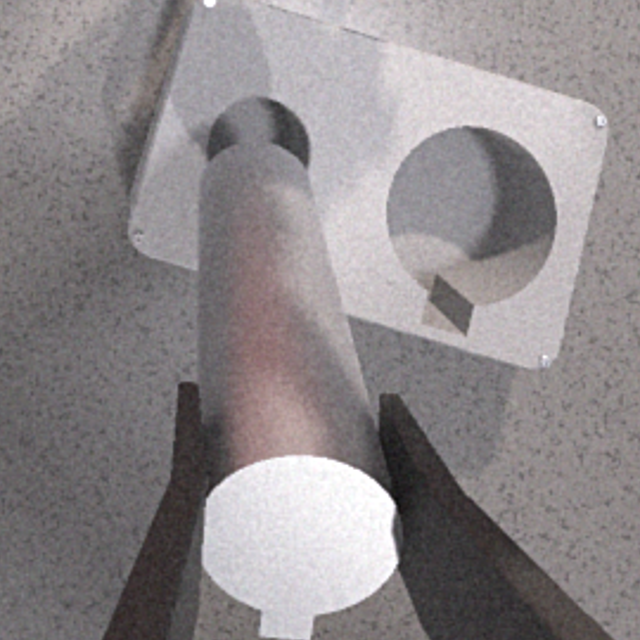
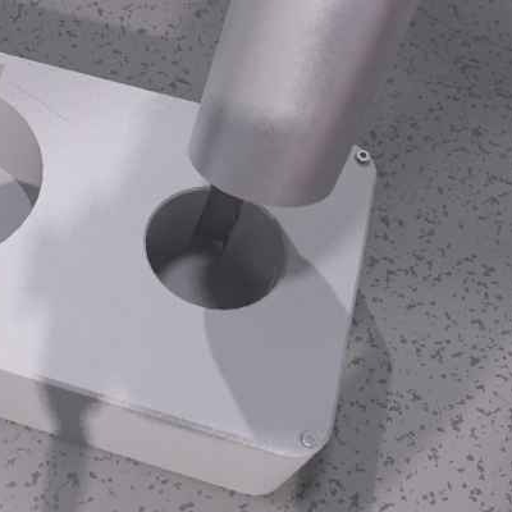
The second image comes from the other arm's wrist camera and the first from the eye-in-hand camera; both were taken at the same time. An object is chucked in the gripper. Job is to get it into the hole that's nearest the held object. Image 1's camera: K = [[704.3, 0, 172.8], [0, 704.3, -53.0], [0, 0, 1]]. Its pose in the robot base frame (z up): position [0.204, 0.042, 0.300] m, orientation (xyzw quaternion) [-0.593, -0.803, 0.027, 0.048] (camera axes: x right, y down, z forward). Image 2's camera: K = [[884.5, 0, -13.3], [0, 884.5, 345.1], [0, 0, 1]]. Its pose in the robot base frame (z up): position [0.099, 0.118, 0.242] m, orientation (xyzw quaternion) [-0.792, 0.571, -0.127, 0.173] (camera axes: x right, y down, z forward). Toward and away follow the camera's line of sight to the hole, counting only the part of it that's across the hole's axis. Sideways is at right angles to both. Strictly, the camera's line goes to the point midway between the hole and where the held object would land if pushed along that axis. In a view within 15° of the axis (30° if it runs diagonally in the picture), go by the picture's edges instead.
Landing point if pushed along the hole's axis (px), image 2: (234, 218)
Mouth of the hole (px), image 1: (259, 150)
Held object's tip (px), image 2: (261, 161)

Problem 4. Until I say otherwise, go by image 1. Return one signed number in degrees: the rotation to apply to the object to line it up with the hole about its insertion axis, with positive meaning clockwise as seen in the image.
13

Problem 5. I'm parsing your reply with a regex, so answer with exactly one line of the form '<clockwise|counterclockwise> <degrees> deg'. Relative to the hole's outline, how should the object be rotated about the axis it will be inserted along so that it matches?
clockwise 13 deg

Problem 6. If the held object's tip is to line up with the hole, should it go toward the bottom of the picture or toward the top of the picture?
Up

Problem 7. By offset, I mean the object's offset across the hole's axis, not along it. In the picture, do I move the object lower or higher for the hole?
Move it higher in the picture.
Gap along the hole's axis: 25.8 mm
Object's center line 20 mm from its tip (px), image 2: (288, 89)
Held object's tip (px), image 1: (254, 192)
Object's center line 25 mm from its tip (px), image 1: (260, 241)
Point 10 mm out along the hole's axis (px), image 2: (224, 226)
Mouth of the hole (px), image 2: (215, 246)
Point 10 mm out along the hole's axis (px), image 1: (263, 155)

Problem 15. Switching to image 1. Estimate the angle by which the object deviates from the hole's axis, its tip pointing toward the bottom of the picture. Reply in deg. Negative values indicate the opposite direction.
-19
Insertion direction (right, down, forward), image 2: [0.00, 0.42, 0.91]
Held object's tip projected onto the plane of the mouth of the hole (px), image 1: (243, 175)

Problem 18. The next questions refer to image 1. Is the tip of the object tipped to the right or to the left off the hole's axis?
Right

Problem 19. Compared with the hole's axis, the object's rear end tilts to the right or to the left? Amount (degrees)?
Left, 5 degrees

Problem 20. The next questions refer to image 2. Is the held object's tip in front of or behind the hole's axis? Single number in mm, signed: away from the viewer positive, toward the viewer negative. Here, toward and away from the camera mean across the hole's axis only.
10.6

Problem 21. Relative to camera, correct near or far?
Near
